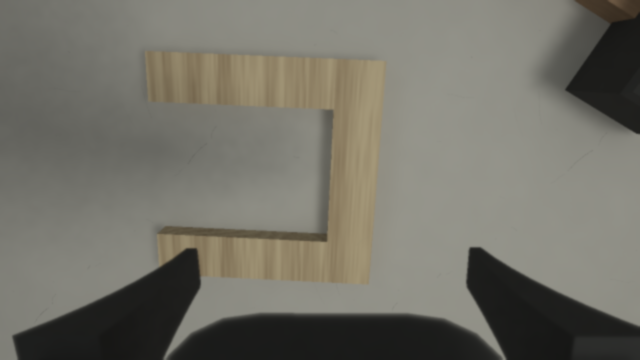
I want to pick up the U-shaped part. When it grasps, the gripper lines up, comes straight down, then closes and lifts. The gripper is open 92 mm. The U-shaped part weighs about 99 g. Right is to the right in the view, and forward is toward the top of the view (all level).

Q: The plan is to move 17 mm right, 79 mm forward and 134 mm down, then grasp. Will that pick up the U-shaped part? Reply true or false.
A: false
